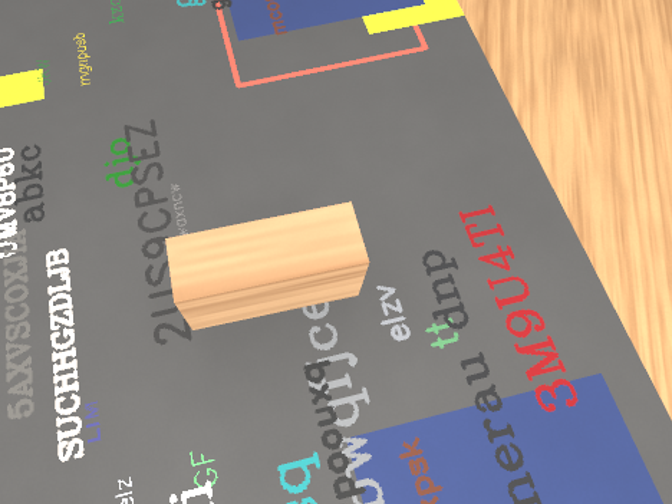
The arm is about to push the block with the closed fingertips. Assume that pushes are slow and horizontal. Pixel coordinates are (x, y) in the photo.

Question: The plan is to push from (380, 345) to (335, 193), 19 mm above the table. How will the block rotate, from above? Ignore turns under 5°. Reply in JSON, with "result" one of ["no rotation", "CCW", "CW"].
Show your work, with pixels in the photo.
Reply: In the photo, it goes mostly up.
The center of mass is at (268, 268).
The push's line passes right of the center of mass.
Pushing up, right of the center of mass, turns it counterclockwise.
Answer: {"result": "CCW"}
